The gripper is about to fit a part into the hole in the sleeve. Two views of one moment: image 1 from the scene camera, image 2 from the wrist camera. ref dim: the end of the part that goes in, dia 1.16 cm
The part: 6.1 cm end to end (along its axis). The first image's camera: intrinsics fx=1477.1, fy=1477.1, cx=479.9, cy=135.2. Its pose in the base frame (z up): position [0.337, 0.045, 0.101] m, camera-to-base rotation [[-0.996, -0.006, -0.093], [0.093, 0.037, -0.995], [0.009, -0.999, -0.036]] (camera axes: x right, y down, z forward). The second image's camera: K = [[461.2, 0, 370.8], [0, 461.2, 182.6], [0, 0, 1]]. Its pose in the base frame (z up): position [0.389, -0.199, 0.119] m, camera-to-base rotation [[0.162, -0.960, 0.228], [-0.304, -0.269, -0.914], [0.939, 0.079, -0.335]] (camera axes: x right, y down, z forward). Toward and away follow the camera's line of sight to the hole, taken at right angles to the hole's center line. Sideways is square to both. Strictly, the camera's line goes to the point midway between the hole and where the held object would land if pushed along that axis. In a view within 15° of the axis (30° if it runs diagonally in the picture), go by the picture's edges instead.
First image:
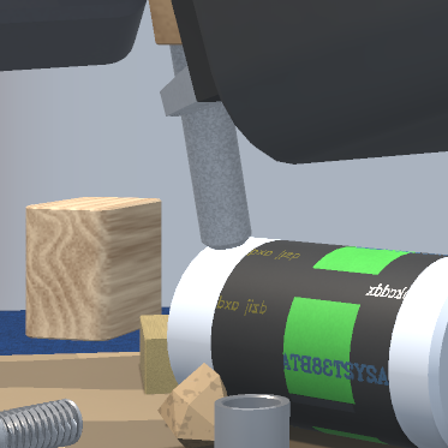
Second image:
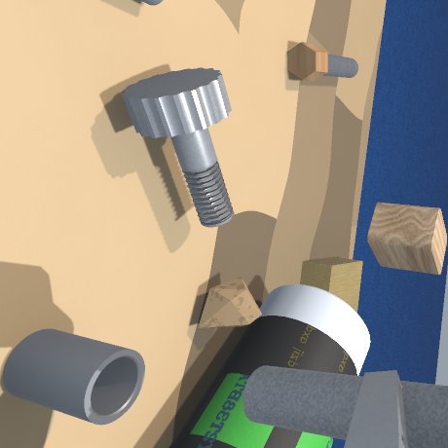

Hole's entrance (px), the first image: (252, 401)
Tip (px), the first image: (227, 243)
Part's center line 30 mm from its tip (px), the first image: (207, 118)
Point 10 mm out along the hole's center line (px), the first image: (252, 358)
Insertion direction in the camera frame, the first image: [-0.01, 1.00, 0.04]
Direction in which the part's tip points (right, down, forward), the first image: [0.10, 0.96, 0.26]
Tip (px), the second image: (256, 392)
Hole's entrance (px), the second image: (116, 386)
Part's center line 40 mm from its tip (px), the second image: (419, 417)
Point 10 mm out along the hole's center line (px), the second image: (148, 395)
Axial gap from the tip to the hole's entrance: 36.2 mm
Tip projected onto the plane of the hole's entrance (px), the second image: (133, 359)
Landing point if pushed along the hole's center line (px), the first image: (227, 399)
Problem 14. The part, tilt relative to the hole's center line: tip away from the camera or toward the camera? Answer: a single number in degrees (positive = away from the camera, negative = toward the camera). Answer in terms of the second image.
+14
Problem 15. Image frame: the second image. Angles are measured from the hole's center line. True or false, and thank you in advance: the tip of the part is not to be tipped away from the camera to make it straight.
True
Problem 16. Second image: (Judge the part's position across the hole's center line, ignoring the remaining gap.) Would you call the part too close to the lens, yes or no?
No
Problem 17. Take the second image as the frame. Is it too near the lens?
No
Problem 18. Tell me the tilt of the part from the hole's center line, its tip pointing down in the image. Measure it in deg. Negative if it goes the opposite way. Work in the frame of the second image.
+4
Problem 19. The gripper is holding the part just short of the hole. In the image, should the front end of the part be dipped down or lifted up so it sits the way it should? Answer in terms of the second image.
up
